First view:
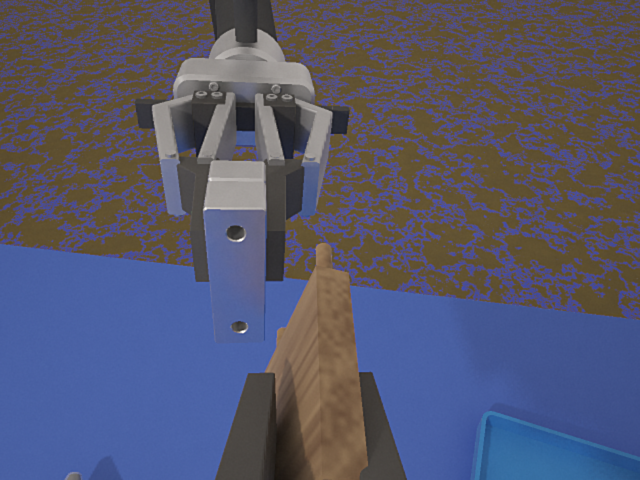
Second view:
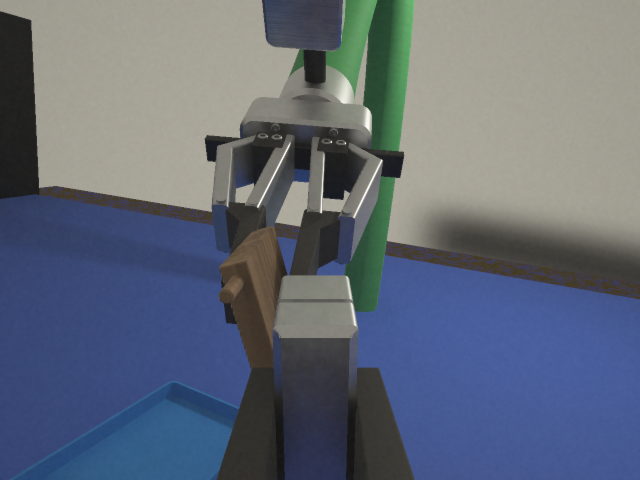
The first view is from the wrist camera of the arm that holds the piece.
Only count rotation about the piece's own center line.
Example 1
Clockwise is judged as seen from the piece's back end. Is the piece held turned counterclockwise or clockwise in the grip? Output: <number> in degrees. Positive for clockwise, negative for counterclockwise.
19

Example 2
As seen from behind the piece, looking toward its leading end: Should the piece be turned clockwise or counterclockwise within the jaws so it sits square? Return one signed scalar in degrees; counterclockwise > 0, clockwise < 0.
19
